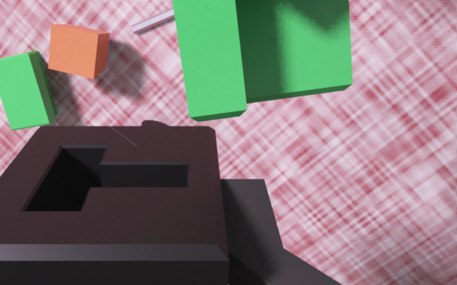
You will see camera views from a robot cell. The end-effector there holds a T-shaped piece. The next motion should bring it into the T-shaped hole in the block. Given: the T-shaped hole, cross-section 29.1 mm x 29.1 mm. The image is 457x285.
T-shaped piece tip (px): (267, 96)
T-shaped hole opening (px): (116, 173)
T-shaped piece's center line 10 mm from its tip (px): (262, 41)
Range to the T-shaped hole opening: 10.3 cm
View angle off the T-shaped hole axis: 64 degrees
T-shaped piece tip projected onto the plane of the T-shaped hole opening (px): (262, 181)
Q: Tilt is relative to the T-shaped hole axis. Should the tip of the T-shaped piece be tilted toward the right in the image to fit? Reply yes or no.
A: no
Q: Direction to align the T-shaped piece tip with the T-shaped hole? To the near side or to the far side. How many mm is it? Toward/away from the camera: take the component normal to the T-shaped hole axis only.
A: 4.0 mm to the far side
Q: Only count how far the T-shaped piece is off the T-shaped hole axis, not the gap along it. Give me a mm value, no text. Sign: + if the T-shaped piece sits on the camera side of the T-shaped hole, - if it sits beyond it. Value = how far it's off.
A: 4.0
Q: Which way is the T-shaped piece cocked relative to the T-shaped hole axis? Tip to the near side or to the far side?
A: Near side
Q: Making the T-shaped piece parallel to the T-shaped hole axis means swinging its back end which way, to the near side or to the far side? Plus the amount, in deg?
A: 7 degrees to the near side
